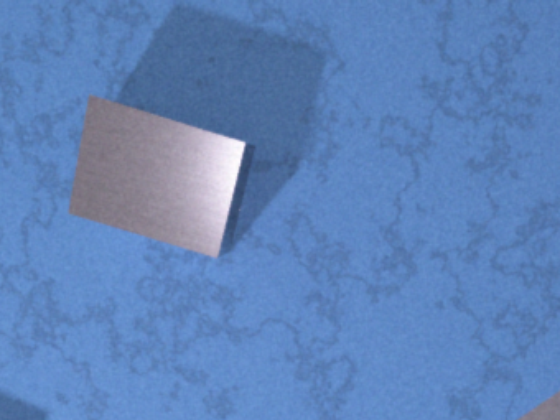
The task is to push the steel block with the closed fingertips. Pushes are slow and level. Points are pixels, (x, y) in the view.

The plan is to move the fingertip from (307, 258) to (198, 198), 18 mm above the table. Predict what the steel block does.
It slides along with almost no turn.
